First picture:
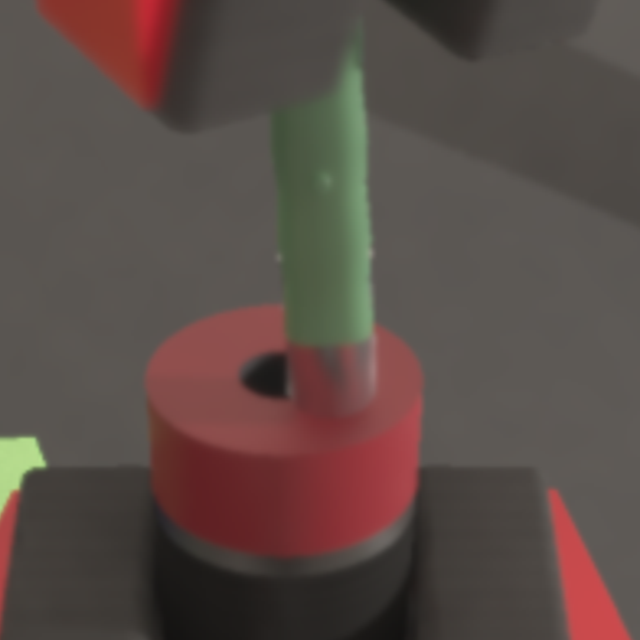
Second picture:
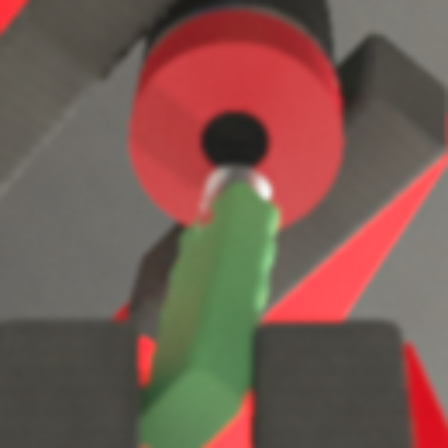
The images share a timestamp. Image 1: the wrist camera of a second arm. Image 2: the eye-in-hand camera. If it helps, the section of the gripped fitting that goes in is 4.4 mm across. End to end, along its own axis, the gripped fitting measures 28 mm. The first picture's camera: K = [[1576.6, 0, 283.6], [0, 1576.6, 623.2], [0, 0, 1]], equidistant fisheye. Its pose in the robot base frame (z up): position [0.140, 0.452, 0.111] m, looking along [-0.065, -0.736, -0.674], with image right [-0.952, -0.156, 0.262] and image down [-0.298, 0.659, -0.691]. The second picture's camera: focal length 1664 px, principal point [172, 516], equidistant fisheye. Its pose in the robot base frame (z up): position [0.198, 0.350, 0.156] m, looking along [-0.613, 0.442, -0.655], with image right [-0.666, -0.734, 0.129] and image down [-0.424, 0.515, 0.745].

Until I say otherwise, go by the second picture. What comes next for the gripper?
Tilt the gripped fitting's tail end 4 degrees right, pivoting on its tip. Move the gripped fitting 4 mm to the near side. Then push it straight in.
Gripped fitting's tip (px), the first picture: [332, 393]
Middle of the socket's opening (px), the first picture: [284, 374]
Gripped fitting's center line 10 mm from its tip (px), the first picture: [323, 225]
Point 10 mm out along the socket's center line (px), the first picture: [284, 205]
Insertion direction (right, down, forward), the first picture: [0.00, 0.75, 0.67]
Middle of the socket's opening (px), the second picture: [235, 142]
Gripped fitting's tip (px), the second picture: [237, 193]
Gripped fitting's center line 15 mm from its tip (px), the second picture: [213, 300]
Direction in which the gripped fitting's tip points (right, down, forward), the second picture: [0.13, -0.60, 0.79]
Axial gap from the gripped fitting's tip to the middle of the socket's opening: 1 mm
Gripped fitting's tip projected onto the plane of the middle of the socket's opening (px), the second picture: [238, 189]
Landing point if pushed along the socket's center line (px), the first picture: [332, 403]
